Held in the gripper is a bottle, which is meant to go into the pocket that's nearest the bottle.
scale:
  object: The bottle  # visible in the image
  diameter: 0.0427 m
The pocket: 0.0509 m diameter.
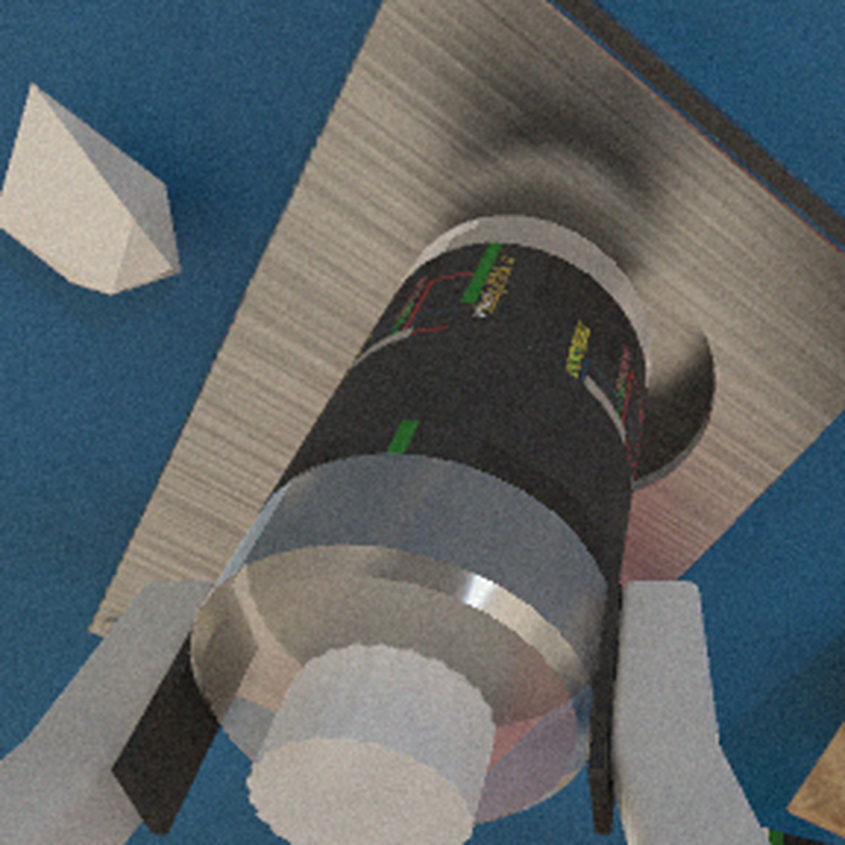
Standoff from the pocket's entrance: 8 mm
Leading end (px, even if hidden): (528, 339)

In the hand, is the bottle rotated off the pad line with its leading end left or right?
Right

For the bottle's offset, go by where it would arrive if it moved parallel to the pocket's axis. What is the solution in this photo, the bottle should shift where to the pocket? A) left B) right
B

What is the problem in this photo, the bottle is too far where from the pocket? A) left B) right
A
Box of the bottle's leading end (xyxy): [414, 223, 640, 437]
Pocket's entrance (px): (578, 385)
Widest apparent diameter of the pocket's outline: 279 px
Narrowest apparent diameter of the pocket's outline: 246 px
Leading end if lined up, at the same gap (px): (575, 406)
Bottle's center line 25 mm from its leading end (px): (501, 414)

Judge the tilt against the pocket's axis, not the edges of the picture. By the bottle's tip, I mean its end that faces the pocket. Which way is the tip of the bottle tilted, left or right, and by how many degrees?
Right, 2 degrees

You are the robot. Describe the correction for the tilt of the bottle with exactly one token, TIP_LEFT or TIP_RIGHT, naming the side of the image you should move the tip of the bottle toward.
TIP_LEFT

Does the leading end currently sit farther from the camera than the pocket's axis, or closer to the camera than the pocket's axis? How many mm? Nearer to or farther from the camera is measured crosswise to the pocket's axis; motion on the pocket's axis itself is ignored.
10 mm closer

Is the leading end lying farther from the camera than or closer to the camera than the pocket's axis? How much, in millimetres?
10 mm closer
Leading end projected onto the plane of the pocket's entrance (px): (533, 319)
